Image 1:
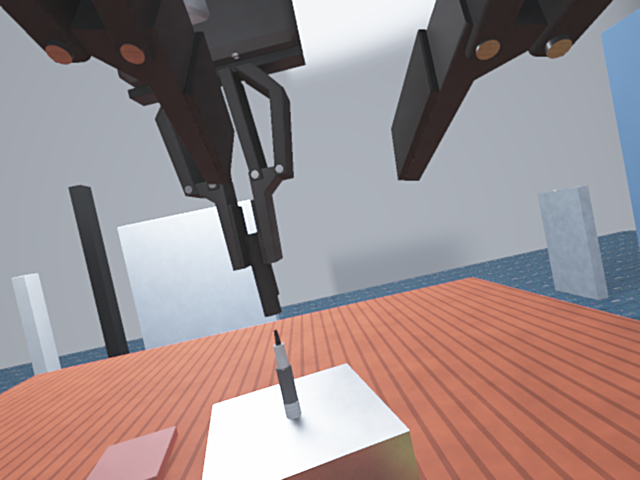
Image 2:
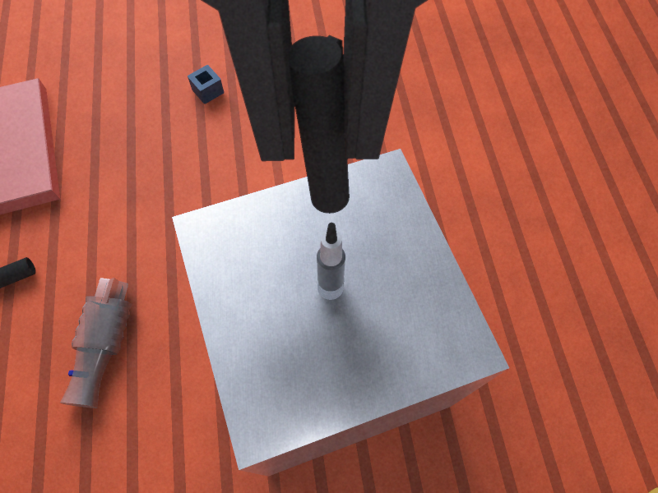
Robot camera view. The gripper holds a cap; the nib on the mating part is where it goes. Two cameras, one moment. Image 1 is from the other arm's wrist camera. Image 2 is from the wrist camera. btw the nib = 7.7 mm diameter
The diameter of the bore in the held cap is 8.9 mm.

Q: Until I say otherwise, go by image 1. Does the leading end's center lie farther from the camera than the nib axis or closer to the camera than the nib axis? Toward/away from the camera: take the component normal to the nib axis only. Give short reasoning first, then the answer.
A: Image 1: leading end at (273, 314), nib at (275, 330)
Image 2: leading end at (330, 197), nib at (331, 225)
Let g be the gap along the axis, d the offset away from image 1's camera, and s the offset to the right in image 1
s ≈ 0.9 mm
In image 1 it looks 9.7 mm out along the axis: 0.97 g + 0.25 d = 9.7
In image 2 it looks 8.3 mm out along the axis: 0.45 g + 0.85 d + 0.27 s = 8.3
Solving: g = 8.8 mm, d = 4.8 mm
=> farther
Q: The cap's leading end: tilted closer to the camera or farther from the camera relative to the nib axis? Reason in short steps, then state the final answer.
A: If it were straight, the cap would be seen about 78° from end-on
It's seen about 83° from end-on
Its top leans 83 - 78 = 5° farther from the camera, so its leading end points closer to the camera
=> closer
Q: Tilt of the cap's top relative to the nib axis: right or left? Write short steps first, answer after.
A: Leading end at (273, 314)
50 mm back along its center line: (253, 239)
If it were straight, that would be at (256, 237)
The difference has a component of 3.7 px left
At about 1.59 px/mm, that's 3.7 / 1.59 = 2.3 mm
Its top leans asin(2.3 / 50) = 3° that way, so its leading end points right
=> left
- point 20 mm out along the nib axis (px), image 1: (268, 298)
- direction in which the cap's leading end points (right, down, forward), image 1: [0.27, 0.96, -0.05]
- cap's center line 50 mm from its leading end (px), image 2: (315, 66)
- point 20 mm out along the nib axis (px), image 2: (332, 192)
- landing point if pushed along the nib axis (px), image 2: (330, 211)
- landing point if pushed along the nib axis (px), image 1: (276, 327)
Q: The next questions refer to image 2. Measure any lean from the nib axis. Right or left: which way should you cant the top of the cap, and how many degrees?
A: Right, 4 degrees
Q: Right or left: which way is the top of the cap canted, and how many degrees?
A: Left, 4 degrees
